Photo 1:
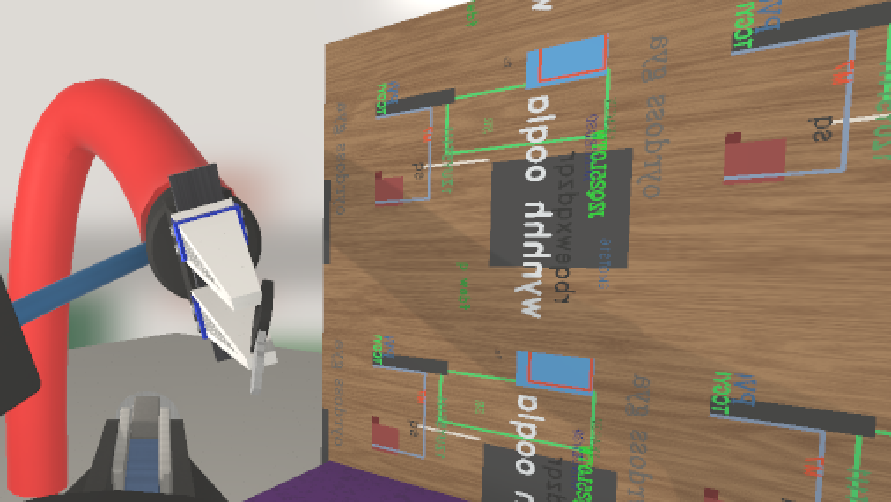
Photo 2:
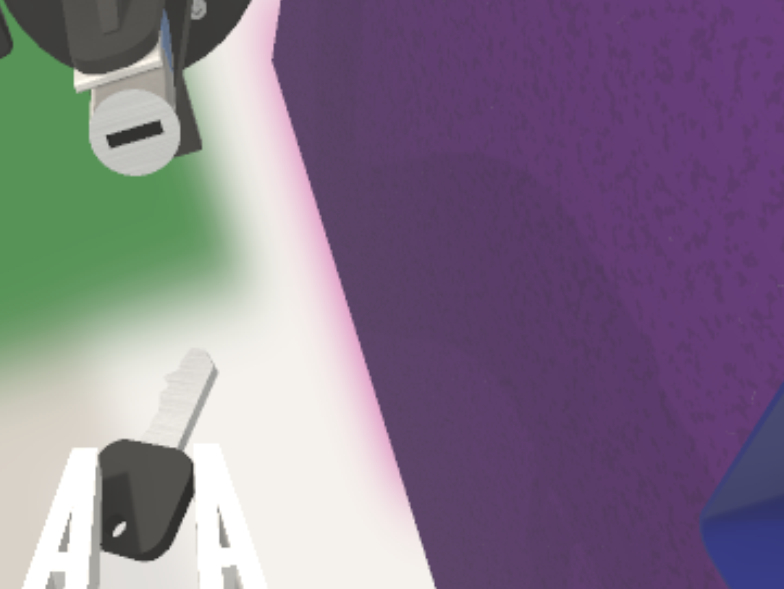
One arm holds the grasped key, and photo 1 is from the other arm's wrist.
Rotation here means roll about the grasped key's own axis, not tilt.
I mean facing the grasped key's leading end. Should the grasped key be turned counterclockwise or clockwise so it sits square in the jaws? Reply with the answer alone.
counterclockwise
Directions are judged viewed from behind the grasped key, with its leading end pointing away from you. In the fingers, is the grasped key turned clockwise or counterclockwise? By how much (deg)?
counterclockwise, 26°
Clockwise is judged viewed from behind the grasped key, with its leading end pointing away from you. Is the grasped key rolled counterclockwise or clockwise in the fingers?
counterclockwise
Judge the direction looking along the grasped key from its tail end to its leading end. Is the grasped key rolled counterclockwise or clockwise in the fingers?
counterclockwise
